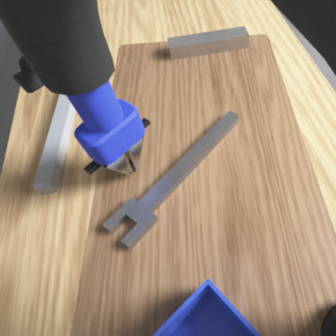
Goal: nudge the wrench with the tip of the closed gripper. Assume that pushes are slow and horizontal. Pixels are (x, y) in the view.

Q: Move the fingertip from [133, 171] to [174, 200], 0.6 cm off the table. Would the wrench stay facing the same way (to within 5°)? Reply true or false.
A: false
